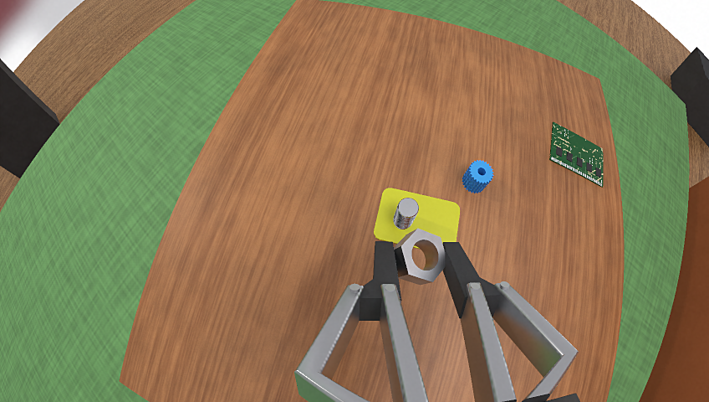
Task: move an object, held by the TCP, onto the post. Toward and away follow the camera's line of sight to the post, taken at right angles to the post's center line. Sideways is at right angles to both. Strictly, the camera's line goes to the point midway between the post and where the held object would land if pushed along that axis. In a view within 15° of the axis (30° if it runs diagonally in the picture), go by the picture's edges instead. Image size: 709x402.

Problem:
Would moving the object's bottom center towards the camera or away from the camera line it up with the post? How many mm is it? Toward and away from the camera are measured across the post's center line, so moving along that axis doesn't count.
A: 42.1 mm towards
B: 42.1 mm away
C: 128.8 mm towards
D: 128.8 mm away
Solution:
B

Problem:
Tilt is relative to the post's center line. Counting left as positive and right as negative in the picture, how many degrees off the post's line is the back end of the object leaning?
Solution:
-16°

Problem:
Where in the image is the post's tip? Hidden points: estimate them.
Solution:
[408, 207]

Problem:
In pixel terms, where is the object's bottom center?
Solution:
[412, 259]

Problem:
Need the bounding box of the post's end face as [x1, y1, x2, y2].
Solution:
[398, 198, 418, 216]

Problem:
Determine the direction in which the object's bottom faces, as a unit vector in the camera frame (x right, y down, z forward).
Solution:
[-0.32, 0.34, 0.88]

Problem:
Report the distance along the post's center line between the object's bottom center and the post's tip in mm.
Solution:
39.1 mm

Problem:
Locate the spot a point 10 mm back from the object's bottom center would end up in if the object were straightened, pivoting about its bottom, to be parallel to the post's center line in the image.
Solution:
[416, 256]

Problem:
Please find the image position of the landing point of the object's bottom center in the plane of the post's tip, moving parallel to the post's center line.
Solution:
[403, 270]

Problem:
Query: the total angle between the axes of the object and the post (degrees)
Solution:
19
